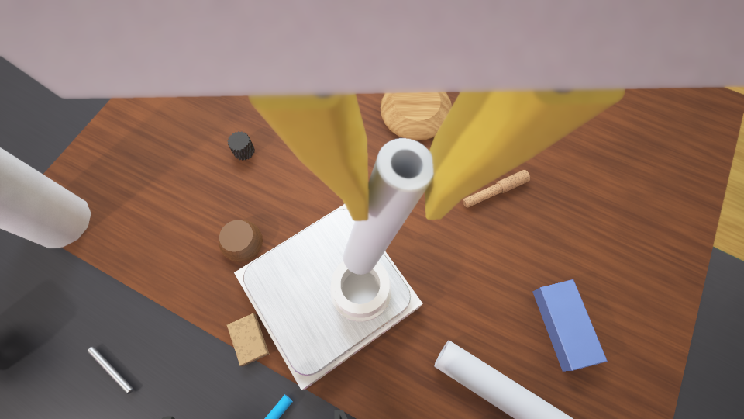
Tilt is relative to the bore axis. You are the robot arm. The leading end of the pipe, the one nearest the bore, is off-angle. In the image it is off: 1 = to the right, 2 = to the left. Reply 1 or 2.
2

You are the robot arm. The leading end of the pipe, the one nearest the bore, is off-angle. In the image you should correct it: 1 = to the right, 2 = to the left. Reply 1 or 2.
1

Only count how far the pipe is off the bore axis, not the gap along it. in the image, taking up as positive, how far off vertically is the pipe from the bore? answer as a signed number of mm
+9.8 mm

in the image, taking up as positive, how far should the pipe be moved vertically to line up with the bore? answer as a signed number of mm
-9.8 mm
